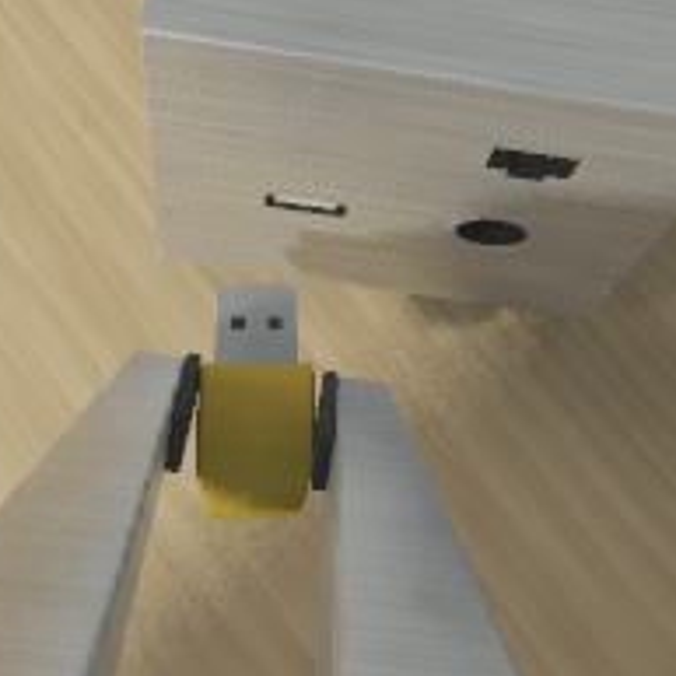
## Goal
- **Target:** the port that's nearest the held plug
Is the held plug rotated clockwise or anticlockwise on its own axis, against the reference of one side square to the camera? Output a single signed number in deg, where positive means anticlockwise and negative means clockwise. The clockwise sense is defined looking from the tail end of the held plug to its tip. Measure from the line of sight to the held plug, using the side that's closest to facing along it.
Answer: -2
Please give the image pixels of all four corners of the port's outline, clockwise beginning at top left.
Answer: (265, 194), (347, 205), (344, 217), (264, 206)
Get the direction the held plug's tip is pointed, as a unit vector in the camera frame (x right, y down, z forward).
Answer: [-0.03, -0.91, 0.41]
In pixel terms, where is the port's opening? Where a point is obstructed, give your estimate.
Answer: (305, 206)
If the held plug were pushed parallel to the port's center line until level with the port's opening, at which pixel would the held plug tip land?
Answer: (270, 197)
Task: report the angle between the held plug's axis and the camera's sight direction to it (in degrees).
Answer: 73°
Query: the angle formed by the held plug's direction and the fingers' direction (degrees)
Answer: 47°
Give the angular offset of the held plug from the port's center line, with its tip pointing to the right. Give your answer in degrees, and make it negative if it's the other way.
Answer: -8
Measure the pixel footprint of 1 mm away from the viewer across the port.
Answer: 2.4
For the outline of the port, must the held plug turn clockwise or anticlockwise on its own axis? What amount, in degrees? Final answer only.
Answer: 0°
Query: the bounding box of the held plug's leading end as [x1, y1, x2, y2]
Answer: [215, 285, 298, 294]
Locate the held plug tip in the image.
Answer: (256, 290)
